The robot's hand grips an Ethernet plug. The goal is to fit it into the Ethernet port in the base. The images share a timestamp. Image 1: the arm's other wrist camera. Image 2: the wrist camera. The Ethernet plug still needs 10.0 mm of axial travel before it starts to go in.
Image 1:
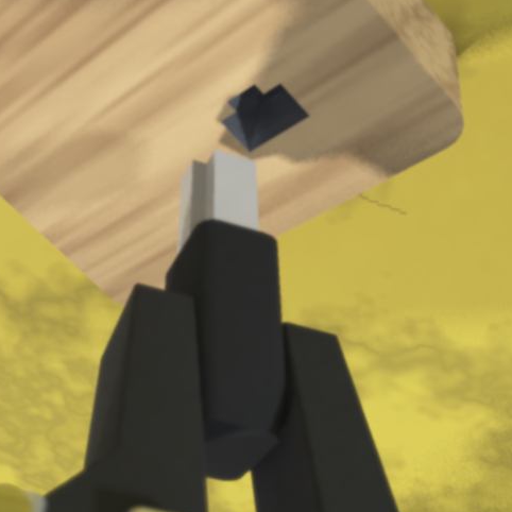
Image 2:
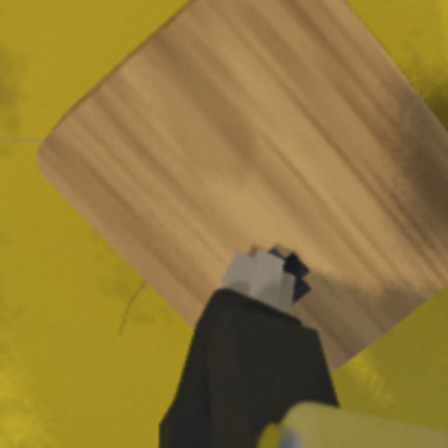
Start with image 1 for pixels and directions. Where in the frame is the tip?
(220, 178)
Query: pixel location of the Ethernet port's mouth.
(264, 118)
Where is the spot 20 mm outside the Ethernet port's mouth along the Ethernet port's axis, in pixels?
(246, 197)
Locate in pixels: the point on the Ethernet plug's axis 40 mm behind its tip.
(219, 427)
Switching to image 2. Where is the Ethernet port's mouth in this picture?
(279, 279)
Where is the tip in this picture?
(258, 276)
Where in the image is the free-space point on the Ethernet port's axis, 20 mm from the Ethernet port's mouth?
(291, 328)
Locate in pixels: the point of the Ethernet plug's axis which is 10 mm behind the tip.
(252, 308)
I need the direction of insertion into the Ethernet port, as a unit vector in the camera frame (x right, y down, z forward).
[0.03, -0.30, 0.95]
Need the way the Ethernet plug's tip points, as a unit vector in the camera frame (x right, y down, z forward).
[0.20, -0.44, 0.87]
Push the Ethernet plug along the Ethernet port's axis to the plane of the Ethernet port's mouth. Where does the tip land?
(254, 255)
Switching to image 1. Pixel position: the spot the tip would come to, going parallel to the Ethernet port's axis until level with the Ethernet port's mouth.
(230, 141)
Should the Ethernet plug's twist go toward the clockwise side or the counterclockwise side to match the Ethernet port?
clockwise
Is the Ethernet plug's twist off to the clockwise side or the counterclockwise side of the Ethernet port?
counterclockwise
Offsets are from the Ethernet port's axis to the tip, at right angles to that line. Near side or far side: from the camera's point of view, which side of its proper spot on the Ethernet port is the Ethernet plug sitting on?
Far side
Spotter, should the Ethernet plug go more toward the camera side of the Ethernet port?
Yes
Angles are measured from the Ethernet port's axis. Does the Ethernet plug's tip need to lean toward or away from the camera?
It needs to lean away from the camera.
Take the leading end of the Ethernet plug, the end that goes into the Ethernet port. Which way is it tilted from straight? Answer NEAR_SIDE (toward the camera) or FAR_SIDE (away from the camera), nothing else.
NEAR_SIDE
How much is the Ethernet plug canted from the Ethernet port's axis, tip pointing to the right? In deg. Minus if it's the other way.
-11
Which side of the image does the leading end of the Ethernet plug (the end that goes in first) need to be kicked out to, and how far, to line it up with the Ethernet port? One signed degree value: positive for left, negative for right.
-11°
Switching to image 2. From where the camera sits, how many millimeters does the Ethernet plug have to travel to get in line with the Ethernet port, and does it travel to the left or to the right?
3.7 mm, to the right
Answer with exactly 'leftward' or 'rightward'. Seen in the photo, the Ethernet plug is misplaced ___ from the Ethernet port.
leftward
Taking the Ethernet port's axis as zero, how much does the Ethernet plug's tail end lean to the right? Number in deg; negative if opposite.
-12
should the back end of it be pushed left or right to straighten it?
right
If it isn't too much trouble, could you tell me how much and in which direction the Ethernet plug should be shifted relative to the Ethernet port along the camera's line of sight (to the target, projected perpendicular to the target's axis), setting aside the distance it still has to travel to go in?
6.3 mm away from the camera
